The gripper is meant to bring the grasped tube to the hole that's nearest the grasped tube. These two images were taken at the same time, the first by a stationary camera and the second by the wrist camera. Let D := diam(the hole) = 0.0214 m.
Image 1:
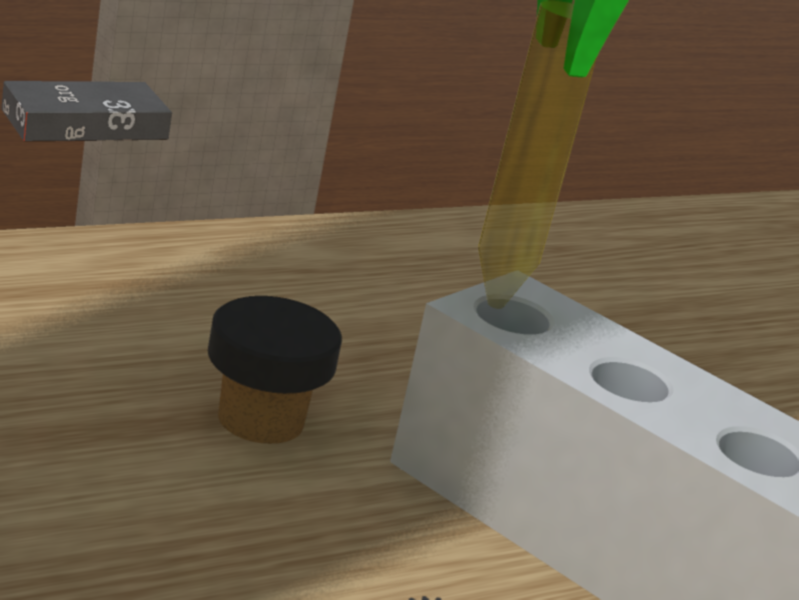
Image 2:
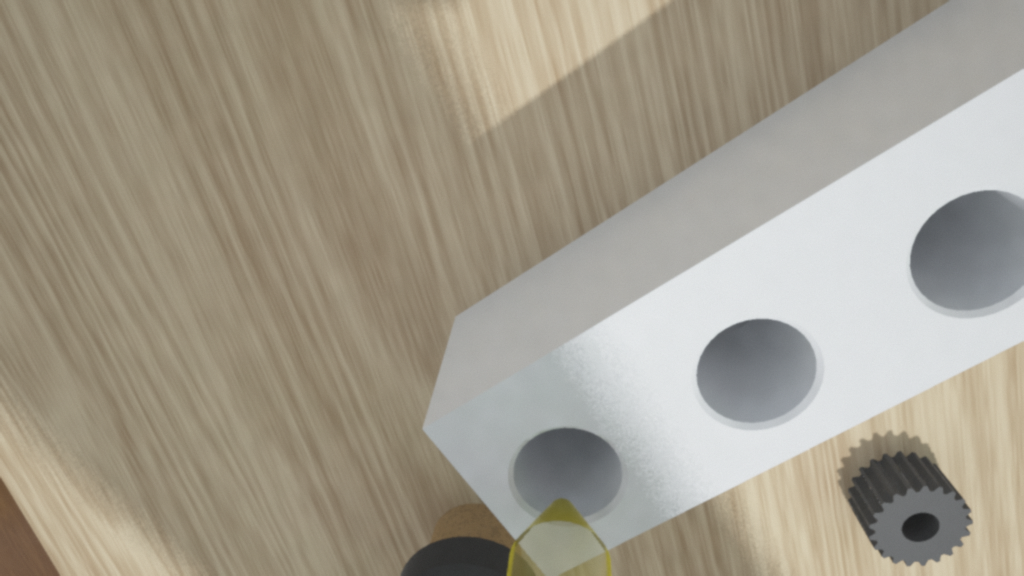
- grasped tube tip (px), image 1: (495, 305)
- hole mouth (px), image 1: (513, 313)
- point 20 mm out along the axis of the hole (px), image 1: (529, 251)
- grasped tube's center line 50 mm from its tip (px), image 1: (539, 141)
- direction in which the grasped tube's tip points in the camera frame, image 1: [-0.21, 0.89, 0.40]
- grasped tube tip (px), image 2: (562, 507)
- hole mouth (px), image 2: (567, 477)
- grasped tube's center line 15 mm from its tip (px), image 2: (560, 559)
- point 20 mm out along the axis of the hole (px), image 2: (569, 548)
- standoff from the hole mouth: 1.9 mm
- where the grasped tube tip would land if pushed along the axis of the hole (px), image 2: (562, 501)
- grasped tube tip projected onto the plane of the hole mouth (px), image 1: (494, 311)
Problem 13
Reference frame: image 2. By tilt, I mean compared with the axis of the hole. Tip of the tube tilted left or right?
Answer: Right
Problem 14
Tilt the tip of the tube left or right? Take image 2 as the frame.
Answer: Left
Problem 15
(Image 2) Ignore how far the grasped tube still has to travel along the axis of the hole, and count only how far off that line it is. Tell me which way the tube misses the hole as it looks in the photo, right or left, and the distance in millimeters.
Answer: Left, 1.2 millimeters
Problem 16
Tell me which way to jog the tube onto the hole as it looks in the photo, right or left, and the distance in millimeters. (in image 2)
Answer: Right, 1.2 millimeters
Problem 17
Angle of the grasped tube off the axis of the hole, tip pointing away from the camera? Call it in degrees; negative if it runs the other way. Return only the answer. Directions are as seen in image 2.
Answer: 1.9
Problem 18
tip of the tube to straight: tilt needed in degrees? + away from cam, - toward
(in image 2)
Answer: -1.9°
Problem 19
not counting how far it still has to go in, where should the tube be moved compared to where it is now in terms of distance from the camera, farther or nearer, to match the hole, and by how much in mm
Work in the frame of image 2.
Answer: nearer, 5.7 mm
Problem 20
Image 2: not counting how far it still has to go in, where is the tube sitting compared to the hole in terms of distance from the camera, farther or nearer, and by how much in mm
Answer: farther, 5.7 mm
